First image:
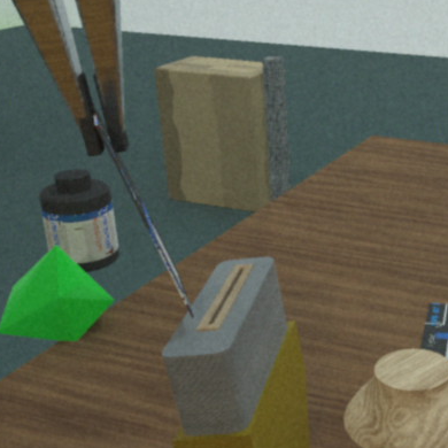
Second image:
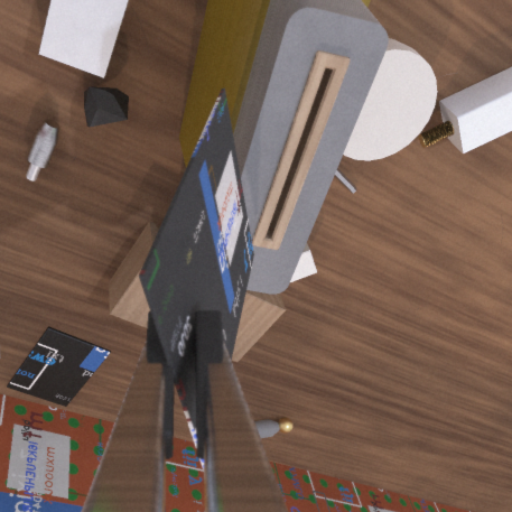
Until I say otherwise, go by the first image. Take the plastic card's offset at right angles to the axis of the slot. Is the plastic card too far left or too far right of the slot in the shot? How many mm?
Left, 17.2 mm
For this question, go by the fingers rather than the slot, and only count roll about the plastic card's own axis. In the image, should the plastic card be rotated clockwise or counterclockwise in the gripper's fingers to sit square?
clockwise
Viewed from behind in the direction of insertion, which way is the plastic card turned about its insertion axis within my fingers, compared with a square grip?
Anticlockwise
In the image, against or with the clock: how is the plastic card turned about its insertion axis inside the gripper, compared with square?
against the clock
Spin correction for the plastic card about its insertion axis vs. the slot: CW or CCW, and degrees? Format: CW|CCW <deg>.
CW 25
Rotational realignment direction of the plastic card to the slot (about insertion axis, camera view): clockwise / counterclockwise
clockwise
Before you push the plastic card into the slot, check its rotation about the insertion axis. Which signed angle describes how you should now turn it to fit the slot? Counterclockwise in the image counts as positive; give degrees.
-25°
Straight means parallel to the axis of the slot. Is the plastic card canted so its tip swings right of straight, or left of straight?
Right
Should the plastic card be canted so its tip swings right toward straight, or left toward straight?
Left
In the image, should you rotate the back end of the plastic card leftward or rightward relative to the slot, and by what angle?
Rightward, 11°
